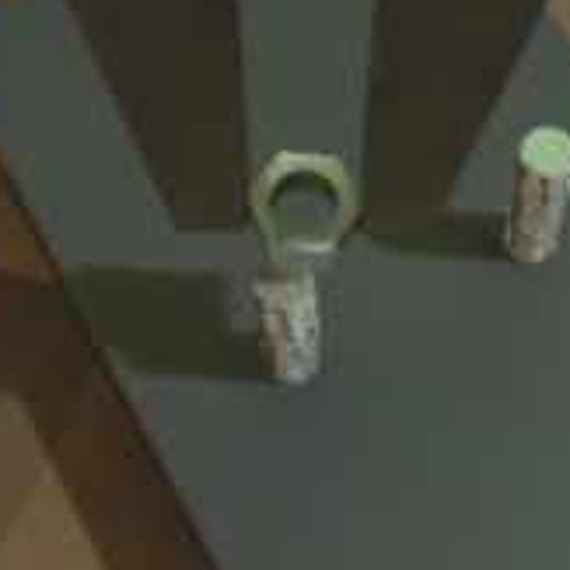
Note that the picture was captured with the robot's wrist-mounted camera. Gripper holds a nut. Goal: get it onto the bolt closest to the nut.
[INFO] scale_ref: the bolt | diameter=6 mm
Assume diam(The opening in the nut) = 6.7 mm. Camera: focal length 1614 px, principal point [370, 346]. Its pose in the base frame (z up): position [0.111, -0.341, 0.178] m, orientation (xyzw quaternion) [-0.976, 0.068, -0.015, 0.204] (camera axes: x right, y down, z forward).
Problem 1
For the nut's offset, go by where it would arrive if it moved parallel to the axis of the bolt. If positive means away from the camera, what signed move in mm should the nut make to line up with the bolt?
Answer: -4.5 mm
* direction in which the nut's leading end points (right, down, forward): [-0.04, 0.29, 0.96]
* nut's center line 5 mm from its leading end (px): [304, 202]
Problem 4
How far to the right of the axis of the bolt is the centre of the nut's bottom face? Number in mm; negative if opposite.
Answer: 2.4
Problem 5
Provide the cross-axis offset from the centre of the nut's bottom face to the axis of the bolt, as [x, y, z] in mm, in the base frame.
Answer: [-2.6, -4.4, 0.0]
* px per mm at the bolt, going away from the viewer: 9.2
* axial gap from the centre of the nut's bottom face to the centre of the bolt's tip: 3.3 mm
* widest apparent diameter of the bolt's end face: 59 px
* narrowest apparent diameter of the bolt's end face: 52 px
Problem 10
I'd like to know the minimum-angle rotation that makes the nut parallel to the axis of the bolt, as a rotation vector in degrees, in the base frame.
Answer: [-7, -1, 0]
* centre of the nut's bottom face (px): [304, 221]
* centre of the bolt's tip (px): [284, 280]
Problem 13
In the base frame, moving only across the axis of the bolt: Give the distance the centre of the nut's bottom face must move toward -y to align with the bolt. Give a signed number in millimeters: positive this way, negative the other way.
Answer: 4.4
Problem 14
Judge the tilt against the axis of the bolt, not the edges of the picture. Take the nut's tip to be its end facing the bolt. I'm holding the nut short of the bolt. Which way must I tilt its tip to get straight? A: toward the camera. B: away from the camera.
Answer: A
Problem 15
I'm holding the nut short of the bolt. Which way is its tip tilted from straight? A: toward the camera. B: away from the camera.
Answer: B
